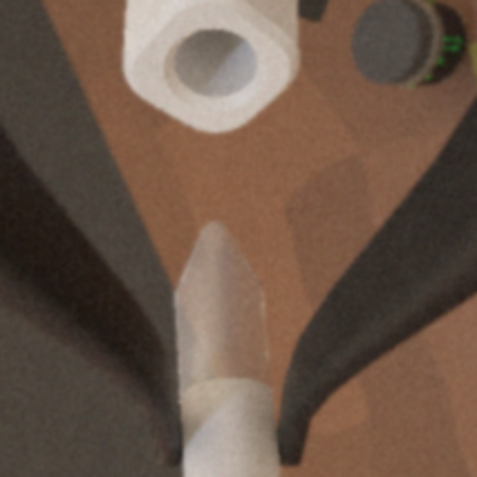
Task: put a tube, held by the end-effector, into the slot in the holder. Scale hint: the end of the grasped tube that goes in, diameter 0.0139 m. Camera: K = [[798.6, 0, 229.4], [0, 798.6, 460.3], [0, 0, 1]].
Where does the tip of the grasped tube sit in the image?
(214, 228)
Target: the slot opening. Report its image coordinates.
(215, 72)
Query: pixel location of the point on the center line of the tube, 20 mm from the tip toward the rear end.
(222, 334)
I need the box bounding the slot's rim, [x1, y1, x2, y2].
[173, 36, 257, 104]
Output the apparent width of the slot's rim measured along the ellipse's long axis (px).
84
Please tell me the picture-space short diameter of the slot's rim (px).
68
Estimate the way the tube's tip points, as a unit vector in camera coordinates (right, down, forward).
[-0.07, -0.94, 0.34]
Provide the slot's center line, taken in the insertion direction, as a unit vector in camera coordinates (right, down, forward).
[0.00, -0.93, 0.35]
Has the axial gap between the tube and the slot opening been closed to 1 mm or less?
No
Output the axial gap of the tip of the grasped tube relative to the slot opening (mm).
27.5
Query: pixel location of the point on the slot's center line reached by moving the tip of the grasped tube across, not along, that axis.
(214, 204)
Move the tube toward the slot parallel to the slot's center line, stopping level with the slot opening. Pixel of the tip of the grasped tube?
(215, 99)
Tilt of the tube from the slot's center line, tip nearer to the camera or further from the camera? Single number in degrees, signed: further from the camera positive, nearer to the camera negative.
-1
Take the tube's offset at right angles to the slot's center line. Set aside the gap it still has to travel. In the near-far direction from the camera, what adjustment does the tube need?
Move it nearer the camera.
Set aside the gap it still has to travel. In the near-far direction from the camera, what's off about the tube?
It's too far from the camera.
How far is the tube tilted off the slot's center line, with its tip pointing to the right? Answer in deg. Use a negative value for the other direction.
-4
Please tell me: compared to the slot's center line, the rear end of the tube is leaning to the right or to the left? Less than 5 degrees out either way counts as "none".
none
